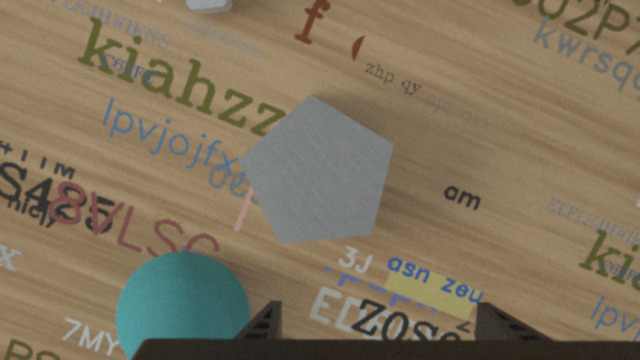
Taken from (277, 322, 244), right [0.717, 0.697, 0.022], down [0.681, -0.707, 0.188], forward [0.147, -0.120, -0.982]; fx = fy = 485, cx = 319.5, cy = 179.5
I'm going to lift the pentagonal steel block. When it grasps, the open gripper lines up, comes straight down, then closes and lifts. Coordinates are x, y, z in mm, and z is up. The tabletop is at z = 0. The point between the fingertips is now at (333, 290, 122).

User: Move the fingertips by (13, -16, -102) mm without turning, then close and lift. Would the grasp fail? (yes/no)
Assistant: yes

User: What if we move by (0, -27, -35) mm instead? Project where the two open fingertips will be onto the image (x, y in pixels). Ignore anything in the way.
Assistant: (235, 323) and (386, 324)

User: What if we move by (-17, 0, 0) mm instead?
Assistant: (236, 278) and (434, 280)

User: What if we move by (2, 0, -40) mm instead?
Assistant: (291, 268) and (440, 269)

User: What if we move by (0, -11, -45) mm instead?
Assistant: (267, 281) and (412, 282)

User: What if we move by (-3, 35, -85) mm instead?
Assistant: (343, 168) and (464, 170)

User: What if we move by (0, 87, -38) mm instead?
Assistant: (470, 85) and (630, 88)

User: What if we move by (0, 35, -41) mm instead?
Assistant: (358, 194) and (510, 196)
